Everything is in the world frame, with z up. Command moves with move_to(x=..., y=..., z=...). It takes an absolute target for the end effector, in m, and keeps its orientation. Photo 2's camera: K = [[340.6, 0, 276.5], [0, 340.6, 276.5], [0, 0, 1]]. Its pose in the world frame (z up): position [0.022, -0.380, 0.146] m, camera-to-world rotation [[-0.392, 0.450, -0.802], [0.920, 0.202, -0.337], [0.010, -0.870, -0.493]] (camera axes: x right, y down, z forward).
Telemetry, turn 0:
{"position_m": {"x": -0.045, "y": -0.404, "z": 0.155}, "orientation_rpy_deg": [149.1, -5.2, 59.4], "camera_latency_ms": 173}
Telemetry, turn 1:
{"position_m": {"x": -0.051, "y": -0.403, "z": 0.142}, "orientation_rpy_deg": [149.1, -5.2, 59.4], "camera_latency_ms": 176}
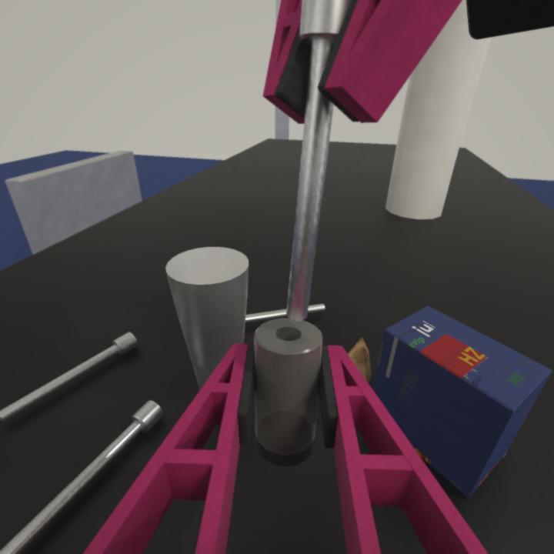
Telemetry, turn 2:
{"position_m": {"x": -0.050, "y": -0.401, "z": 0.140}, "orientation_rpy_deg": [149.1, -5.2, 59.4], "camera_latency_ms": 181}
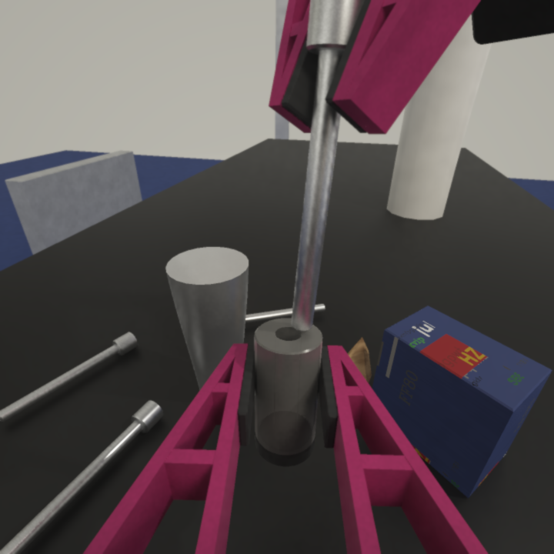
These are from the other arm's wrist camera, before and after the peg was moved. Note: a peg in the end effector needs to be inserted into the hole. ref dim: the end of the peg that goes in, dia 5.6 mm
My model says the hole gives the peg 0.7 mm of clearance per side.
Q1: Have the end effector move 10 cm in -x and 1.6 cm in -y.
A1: move_to(x=-0.150, y=-0.417, z=0.140)
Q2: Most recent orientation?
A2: [149.1, -5.2, 59.4]
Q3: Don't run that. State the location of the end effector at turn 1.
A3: {"x": -0.051, "y": -0.403, "z": 0.142}
